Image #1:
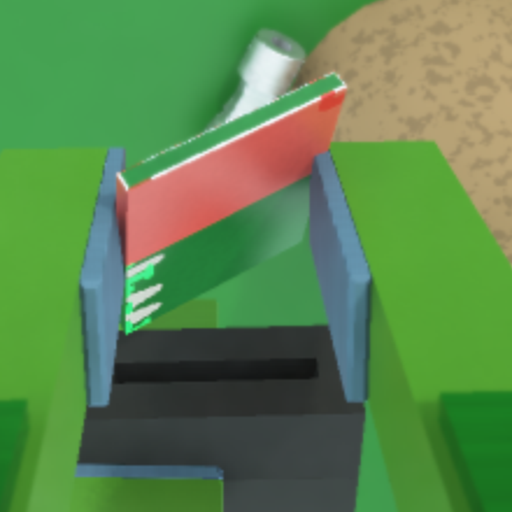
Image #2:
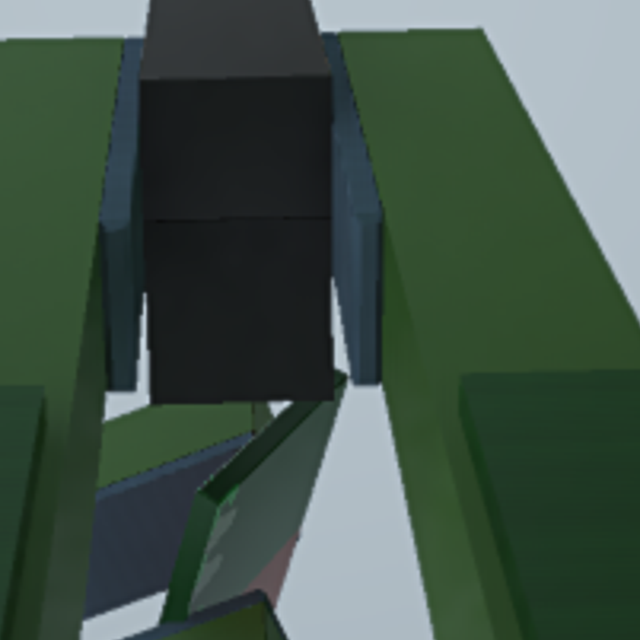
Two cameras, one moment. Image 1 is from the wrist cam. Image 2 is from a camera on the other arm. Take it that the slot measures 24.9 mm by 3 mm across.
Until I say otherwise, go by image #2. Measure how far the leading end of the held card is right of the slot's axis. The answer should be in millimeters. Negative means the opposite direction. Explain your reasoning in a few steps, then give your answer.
Leading end at [279, 427], slot at [236, 288]
Gap along the axis ≈ 12.7 mm
Pushed straight in, it lands at [277, 287]
Its miss has a component of 42.0 px right
Scale that way ≈ 12.19 px/mm
Offset = 42.0 / 12.19 = 3.4 mm
Answer: +3.4
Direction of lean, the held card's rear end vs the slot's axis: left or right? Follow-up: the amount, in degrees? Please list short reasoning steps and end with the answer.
Leading end at [279, 427]
10 mm back along its center line: [250, 522]
If it were straight, that would be at [281, 532]
The difference has a component of 30.3 px left
At about 11.66 px/mm, that's 30.3 / 11.66 = 2.6 mm
Its rear end leans asin(2.6 / 10) = 15° that way, so its leading end points right
Answer: left, 15 deg
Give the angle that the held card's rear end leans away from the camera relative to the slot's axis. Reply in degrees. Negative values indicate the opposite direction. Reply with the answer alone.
+5
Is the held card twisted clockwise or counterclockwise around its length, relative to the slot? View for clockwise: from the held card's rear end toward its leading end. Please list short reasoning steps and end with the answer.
Across its leading end, its midline runs from [269, 421] to [290, 433]
Matched to the slot, that would run from [267, 424] to [291, 429]
So it's rolled about 31° counterclockwise
Answer: counterclockwise
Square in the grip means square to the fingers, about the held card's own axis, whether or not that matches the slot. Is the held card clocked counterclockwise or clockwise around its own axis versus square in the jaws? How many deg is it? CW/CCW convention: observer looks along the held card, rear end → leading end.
counterclockwise, 30 deg
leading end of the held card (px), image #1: [211, 280]
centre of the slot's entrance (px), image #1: [215, 370]
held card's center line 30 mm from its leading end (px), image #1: [234, 139]
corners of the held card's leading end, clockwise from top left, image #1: [117, 319], [291, 228], [301, 242], [125, 335]
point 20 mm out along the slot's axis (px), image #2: [240, 505]
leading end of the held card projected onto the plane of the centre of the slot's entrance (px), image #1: [214, 347]
